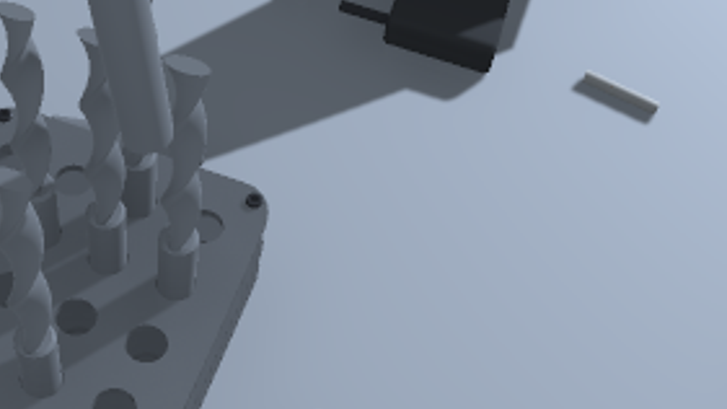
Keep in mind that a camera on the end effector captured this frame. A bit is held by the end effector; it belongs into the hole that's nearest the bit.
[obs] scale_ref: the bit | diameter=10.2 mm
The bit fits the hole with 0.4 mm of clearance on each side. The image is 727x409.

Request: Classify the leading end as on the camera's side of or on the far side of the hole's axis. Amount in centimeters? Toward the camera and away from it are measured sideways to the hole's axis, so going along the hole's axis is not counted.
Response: 0.01 cm to the camera's side
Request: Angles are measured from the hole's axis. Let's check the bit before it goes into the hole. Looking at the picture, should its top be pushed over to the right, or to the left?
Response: Right
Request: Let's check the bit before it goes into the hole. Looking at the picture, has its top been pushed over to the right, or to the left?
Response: Left
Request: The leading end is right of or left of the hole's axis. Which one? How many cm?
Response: 0.02 cm left
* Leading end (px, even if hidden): (148, 136)
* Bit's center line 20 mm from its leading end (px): (133, 67)
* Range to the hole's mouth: 27.6 cm
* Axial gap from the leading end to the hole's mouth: 8.58 cm
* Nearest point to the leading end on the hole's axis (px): (149, 136)
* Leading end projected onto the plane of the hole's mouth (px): (145, 343)
